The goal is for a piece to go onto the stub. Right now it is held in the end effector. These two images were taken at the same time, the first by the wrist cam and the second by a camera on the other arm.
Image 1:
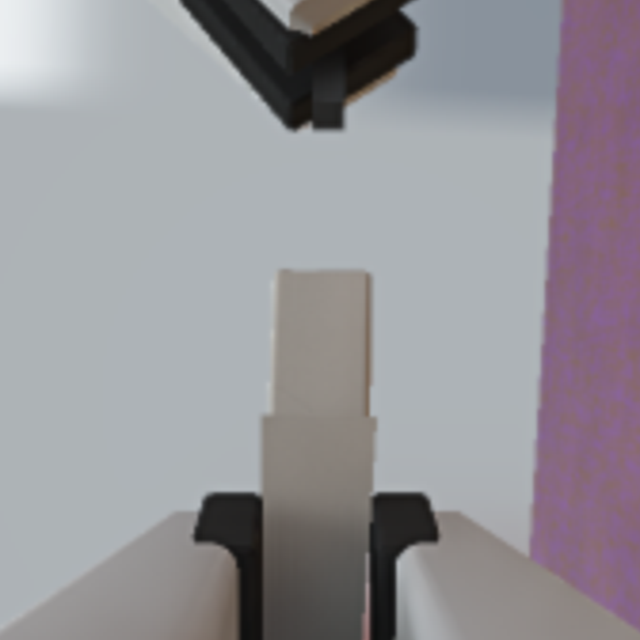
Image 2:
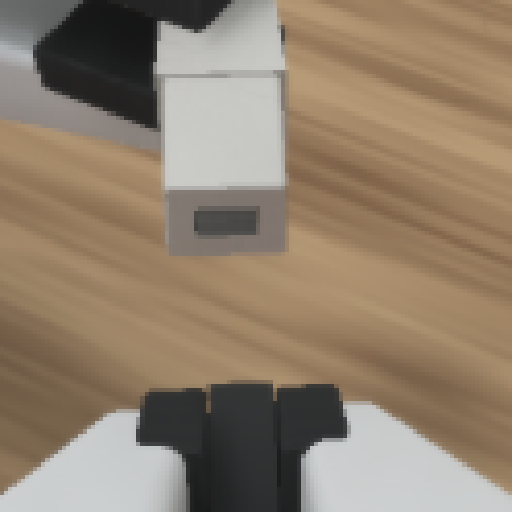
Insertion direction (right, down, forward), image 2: [0.05, 0.71, -0.70]
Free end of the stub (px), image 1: (328, 115)
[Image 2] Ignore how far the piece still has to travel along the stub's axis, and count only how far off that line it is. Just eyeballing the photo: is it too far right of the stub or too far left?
It's too far left.
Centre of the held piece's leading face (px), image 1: (322, 296)
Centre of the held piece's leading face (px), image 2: (226, 222)
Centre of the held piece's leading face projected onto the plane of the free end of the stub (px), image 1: (322, 111)
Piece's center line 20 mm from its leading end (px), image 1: (317, 481)
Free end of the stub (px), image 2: (241, 395)
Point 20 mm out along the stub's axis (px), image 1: (329, 283)
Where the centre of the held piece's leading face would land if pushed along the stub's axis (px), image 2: (230, 390)
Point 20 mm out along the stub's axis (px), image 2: (236, 241)
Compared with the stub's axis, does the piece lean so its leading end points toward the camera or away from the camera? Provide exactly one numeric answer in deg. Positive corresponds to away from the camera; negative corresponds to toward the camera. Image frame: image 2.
1
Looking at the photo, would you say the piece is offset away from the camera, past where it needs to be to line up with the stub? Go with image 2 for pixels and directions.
No
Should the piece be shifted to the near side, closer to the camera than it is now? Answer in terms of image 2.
No
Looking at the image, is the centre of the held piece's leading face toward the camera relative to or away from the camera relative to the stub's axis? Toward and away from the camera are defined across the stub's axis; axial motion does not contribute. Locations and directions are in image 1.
Toward
